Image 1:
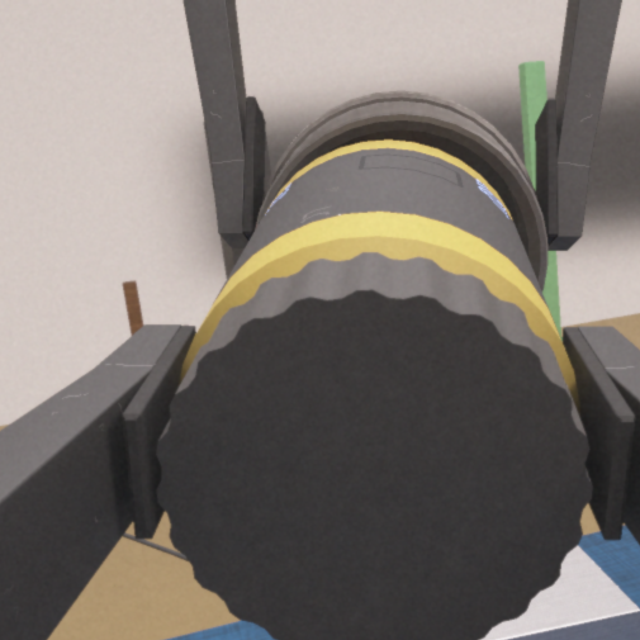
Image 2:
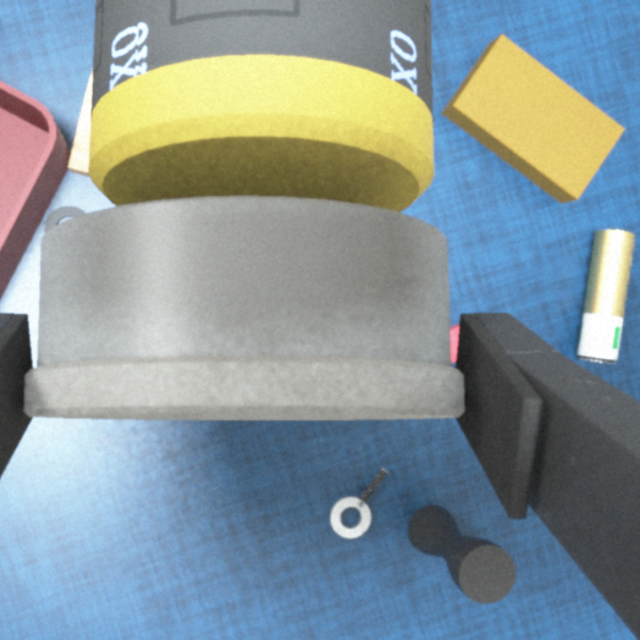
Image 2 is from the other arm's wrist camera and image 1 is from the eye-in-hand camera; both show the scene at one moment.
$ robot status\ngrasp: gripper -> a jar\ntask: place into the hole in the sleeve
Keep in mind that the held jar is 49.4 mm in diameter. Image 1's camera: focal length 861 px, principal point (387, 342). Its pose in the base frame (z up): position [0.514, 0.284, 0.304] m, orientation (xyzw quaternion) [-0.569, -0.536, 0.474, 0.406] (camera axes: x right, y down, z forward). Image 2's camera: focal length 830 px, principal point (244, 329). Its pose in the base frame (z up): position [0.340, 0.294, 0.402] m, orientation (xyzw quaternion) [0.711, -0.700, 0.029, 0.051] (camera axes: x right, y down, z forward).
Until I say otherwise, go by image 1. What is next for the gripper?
Shift the jar 2 mm right and 1 mm farther from the camera. Then guide it straight in.
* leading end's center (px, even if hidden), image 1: (388, 272)
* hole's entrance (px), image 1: (400, 263)
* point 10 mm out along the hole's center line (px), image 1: (400, 279)
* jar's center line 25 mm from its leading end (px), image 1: (384, 324)
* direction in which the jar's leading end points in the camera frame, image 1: [0.02, -0.40, 0.92]
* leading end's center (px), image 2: (260, 196)
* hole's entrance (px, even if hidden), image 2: (244, 251)
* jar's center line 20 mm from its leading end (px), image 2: (261, 67)
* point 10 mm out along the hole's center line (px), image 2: (244, 184)
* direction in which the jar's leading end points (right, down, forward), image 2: [-0.02, 0.99, -0.16]
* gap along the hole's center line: 8 mm
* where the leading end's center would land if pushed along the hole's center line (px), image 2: (260, 250)
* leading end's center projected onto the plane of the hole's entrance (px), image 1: (388, 260)
